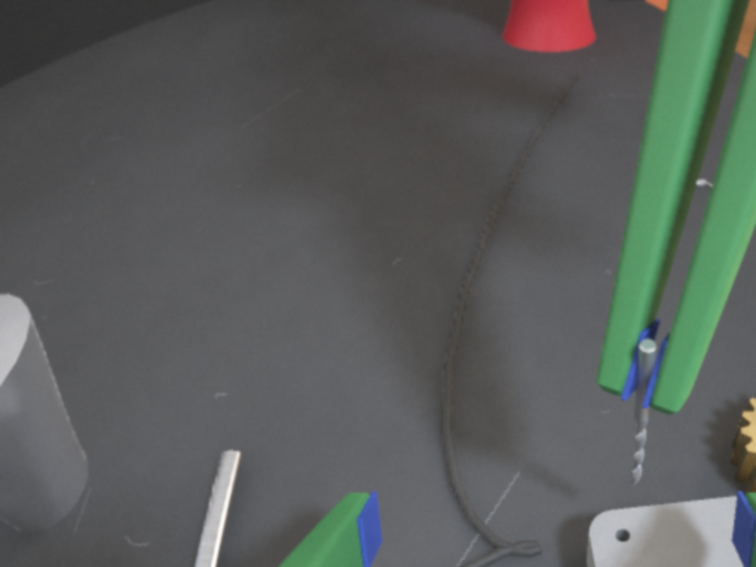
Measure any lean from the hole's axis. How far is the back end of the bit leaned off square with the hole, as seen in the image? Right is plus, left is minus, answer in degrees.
-2°

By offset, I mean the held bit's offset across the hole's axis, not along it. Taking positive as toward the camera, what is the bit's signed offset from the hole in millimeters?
-9 mm

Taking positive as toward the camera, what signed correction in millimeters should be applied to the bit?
+9 mm

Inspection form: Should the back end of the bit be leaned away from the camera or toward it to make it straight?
The back end should be leaned 6° away from the camera.

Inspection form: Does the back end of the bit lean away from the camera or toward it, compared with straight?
The back end leans 6° toward the camera.
